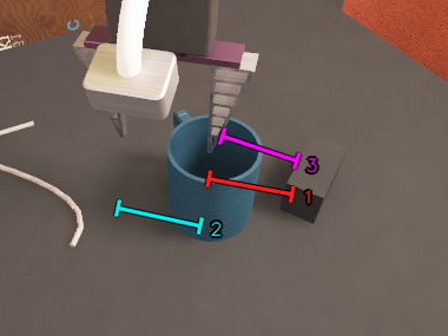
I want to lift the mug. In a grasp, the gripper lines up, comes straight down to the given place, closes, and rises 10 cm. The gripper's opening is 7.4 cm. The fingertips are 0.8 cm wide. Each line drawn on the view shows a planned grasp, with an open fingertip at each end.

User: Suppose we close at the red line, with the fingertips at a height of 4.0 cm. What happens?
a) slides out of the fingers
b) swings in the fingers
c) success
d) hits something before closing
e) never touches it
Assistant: c
